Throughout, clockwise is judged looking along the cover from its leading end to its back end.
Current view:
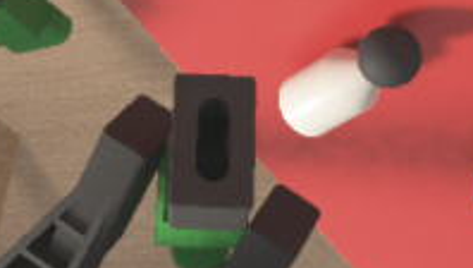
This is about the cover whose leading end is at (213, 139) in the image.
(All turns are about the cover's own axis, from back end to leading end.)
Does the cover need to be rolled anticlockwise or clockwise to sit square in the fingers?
clockwise

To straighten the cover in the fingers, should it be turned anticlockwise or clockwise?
clockwise
